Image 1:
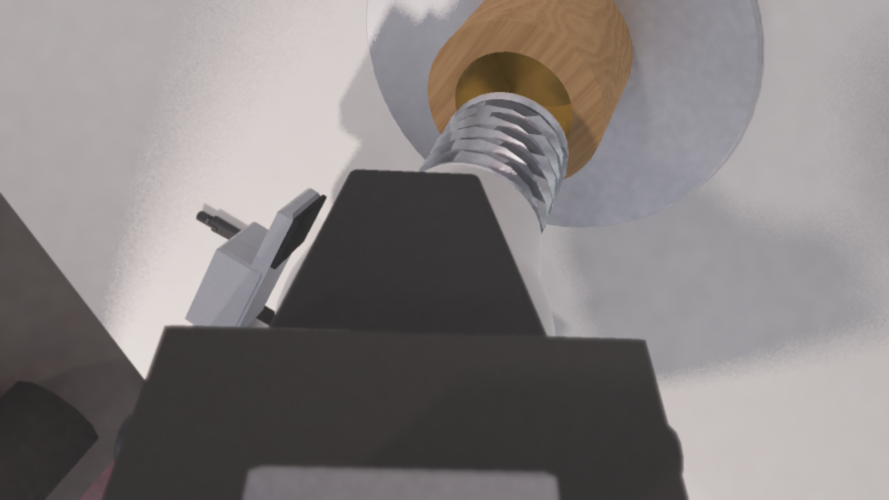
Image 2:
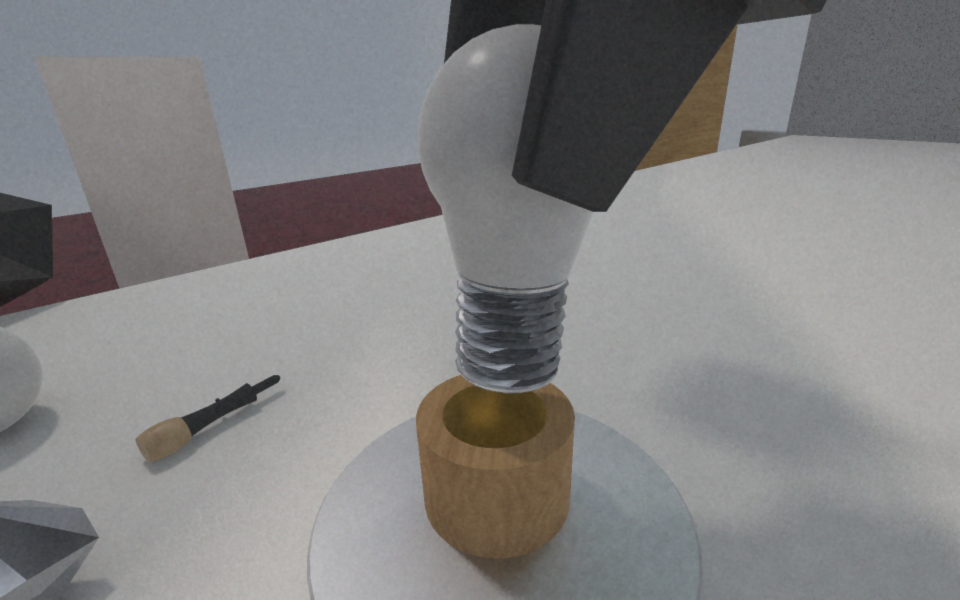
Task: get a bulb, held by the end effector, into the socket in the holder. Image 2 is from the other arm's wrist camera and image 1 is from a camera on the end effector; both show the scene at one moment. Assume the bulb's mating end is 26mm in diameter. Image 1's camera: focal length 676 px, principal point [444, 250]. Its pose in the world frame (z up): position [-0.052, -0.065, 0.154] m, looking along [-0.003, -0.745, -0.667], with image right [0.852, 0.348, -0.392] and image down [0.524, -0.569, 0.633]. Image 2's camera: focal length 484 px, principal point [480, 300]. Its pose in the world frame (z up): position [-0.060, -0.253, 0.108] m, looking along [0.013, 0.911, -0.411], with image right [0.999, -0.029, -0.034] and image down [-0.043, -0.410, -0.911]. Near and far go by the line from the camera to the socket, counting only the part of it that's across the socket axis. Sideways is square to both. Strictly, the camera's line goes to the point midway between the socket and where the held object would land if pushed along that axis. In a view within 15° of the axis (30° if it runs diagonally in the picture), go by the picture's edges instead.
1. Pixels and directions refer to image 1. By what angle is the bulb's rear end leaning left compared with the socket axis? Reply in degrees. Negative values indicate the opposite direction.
-4
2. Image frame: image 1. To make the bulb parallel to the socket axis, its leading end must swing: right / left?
right
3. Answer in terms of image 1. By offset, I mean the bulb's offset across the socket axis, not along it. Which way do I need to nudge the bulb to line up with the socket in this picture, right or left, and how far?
Left, 3 mm
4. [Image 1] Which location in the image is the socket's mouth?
[512, 110]
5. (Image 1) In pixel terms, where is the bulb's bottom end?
[508, 145]
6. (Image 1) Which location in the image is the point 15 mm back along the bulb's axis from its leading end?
[487, 188]
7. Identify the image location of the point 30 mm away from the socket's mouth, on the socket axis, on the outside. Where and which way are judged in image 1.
[460, 188]
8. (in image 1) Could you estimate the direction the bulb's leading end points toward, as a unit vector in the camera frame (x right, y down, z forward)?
[0.33, -0.65, 0.68]
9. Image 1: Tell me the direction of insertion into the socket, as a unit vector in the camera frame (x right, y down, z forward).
[0.39, -0.63, 0.67]
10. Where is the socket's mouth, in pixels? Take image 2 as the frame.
[494, 412]
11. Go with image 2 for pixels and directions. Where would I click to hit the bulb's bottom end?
[507, 366]
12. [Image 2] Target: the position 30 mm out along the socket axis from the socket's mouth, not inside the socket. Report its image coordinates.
[492, 306]
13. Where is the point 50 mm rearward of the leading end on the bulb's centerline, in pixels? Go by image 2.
[519, 157]
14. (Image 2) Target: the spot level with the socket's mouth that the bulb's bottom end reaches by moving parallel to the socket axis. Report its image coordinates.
[507, 408]
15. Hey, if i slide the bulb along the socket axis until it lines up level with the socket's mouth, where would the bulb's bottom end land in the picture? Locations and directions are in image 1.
[527, 114]
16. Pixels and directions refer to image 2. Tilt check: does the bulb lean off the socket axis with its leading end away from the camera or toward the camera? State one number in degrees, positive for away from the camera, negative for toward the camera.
-1
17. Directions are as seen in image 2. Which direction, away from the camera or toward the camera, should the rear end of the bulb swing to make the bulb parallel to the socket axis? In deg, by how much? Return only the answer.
toward, 1°
